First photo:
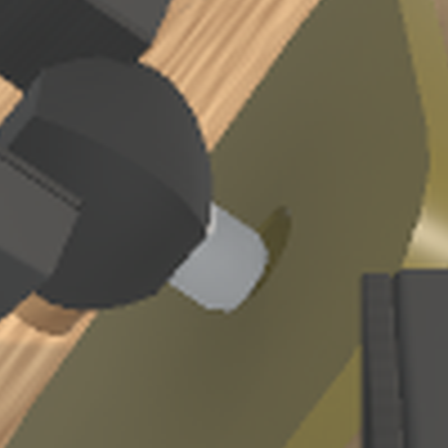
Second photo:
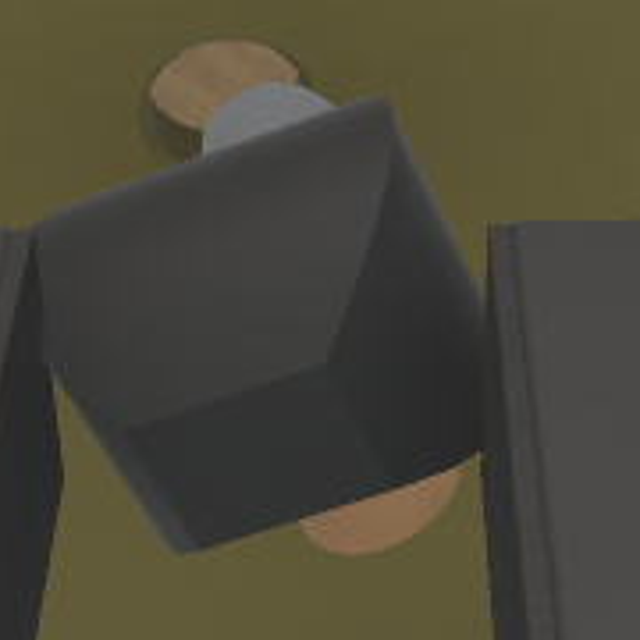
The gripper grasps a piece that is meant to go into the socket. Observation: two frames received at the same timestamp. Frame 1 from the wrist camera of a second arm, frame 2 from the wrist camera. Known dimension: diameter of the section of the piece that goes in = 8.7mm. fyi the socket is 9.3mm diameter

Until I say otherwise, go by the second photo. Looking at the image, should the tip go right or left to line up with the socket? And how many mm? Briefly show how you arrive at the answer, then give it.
Tip at [279, 133], socket at [227, 112]
Gap along the axis ≈ 0.6 mm
Pushed straight in, it lands at [278, 127]
Its miss has a component of 47.6 px right
Scale that way ≈ 17.3 px/mm
Offset = 47.6 / 17.3 = 2.8 mm
Answer: 2.8 mm left

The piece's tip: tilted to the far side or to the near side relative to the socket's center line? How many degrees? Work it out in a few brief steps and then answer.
If it were straight, the piece would be seen about 36° from end-on
It's seen about 33° from end-on
Its tail end leans 36 - 33 = 3° to the near side, so its tip points to the far side
Answer: 3 degrees to the far side

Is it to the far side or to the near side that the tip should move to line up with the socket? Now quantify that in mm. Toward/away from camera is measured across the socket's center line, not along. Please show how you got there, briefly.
The second photo: tip at [279, 133], socket at [227, 112]
The first photo: tip at [245, 280], socket at [263, 253]
Let g be the gap along the axis, d the offset away from the second photo's camera, and s the offset to the right in the second photo
s ≈ 2.8 mm
In the second photo it looks 1.7 mm out along the axis: 0.58 g + 0.82 d - 0.02 s = 1.7
In the first photo it looks 0.3 mm out along the axis: 0.95 g + 0.23 d - 0.23 s = 0.3
Solving: g = 0.6 mm, d = 1.7 mm
Answer: 1.7 mm to the near side
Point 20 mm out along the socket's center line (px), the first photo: [85, 164]
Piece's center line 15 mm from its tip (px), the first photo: [121, 195]
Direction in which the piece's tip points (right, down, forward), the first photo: [0.79, 0.56, 0.25]
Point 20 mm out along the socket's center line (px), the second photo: [260, 342]
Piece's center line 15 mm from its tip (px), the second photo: [270, 293]
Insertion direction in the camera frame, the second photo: [-0.13, -0.57, 0.81]
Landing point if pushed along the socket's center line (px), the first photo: [251, 283]
